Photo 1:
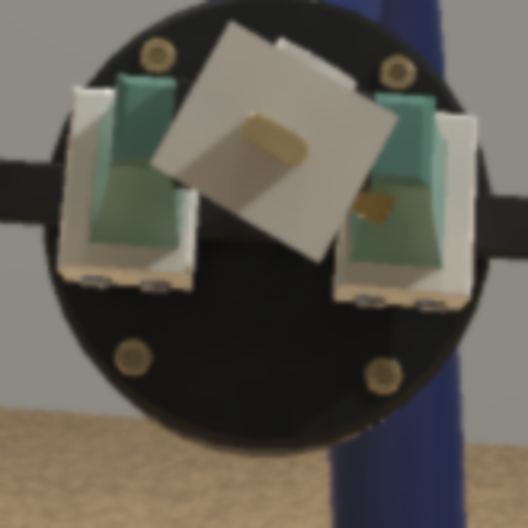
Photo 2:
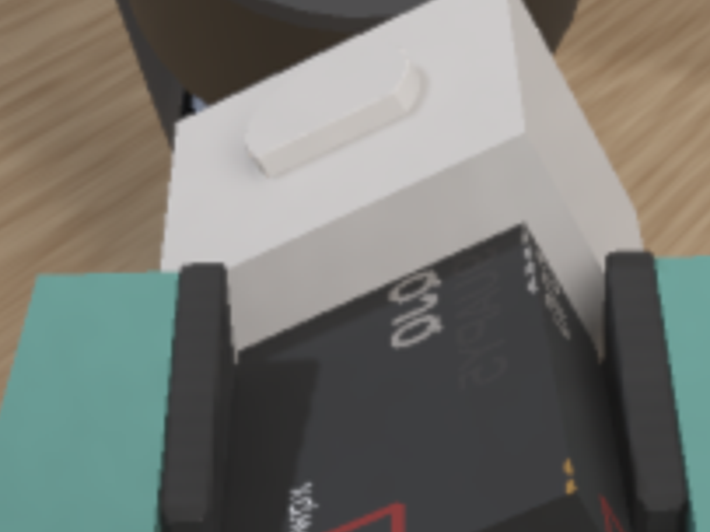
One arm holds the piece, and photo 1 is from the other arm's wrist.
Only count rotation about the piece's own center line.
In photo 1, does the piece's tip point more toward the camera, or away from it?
Toward
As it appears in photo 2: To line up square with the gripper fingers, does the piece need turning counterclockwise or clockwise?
Clockwise
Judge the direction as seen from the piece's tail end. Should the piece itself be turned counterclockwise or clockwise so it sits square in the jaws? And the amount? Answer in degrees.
26° clockwise
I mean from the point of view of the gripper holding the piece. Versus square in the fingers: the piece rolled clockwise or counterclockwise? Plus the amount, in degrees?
26° counterclockwise
